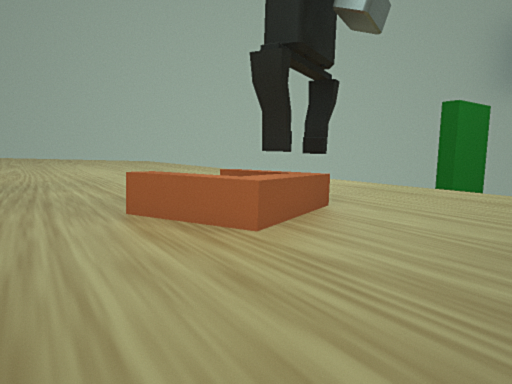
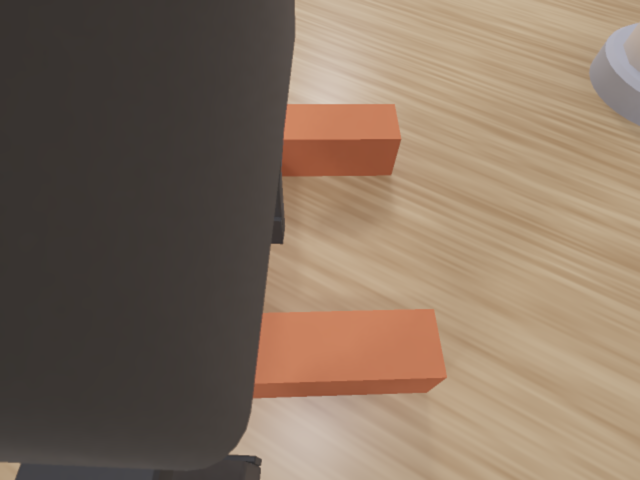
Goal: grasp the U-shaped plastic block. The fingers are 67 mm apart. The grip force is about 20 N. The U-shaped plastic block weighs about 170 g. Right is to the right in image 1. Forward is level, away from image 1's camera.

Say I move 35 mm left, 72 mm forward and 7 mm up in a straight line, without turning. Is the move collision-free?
Yes.
